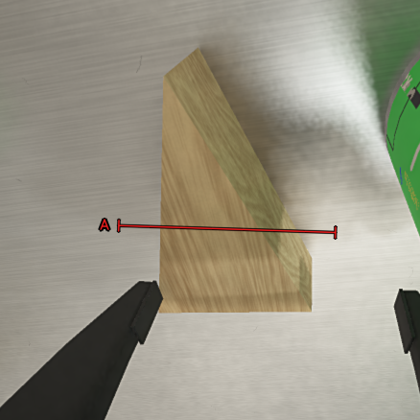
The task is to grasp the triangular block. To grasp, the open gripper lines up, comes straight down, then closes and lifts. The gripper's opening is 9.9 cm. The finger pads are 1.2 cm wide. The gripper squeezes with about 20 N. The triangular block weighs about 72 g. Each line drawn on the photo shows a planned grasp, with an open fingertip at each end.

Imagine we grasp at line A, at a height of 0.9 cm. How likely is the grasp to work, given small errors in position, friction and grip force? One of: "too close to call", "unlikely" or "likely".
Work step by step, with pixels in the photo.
Open fingertips: (118, 225) and (335, 232)
Way in: clear.
The fingers overlap it by 2.4 cm from their tips.
Width at the pads: 5.3 cm
Once gripped, the pads press on it about 20° from head-on.
Weight: about 72 g
Center of mass: (227, 231), 0.5 cm horizontally from the middle of where it's gripped
The pads can hold that.
Answer: likely
